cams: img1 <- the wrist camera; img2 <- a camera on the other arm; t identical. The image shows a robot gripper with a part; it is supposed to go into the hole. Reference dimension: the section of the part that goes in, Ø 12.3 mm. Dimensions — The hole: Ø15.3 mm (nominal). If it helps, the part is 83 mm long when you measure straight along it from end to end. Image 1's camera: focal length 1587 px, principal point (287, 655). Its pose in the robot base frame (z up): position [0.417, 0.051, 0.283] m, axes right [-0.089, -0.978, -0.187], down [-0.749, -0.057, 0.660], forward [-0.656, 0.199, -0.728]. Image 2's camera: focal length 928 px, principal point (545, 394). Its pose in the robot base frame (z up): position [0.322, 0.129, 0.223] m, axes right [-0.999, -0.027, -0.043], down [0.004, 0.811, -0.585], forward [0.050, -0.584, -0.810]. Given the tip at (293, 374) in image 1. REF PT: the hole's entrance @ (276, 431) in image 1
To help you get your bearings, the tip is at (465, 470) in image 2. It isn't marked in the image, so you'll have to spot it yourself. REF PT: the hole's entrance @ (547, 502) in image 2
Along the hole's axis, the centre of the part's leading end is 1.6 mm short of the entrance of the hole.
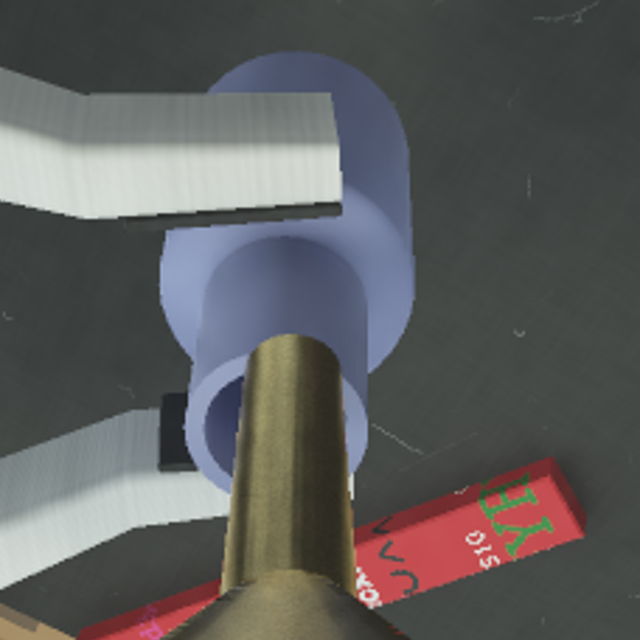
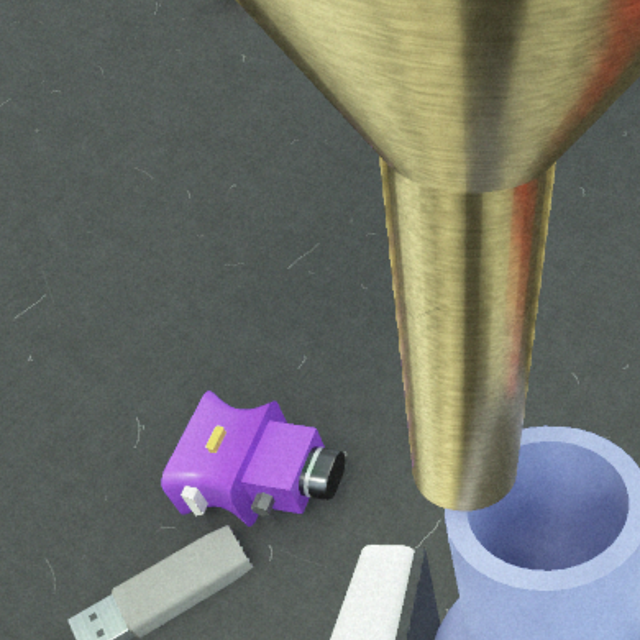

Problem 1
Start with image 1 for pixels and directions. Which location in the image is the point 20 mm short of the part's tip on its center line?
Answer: (290, 507)
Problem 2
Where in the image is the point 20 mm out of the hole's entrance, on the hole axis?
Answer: (267, 547)
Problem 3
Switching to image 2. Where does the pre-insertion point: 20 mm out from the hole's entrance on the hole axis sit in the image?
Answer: (538, 343)
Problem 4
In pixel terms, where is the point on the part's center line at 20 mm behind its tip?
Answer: (466, 306)
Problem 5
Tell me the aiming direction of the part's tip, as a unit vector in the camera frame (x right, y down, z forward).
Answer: [-0.07, 0.71, 0.70]
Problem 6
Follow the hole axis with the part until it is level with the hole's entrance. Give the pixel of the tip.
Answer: (466, 481)
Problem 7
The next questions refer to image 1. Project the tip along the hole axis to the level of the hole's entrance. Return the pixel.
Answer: (293, 365)
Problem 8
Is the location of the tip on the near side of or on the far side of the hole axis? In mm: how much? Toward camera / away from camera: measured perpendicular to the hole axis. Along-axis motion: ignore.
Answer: 8.1 mm to the near side
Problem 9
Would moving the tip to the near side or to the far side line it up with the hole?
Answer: Far side
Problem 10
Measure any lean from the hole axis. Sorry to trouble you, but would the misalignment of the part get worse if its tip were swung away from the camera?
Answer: No
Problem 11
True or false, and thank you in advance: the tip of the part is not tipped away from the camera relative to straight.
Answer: True
